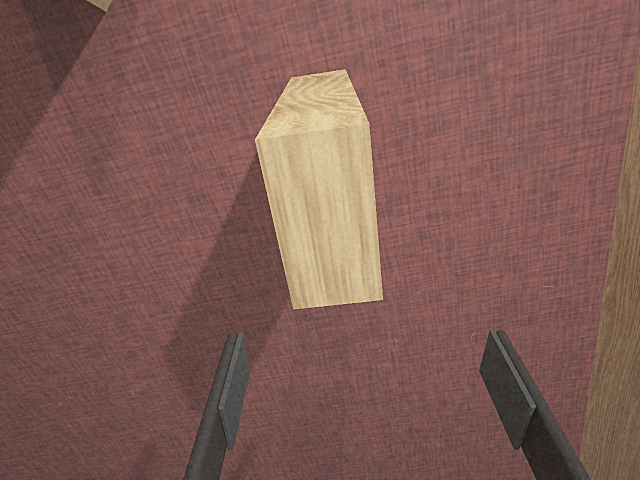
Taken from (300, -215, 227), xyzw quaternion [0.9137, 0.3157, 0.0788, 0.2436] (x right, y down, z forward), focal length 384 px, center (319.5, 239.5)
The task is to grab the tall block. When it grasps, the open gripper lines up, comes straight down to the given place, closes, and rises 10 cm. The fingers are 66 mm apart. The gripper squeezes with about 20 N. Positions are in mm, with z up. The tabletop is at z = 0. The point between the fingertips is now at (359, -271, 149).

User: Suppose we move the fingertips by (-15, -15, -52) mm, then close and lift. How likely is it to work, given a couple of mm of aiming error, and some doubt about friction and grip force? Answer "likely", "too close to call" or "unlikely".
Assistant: likely
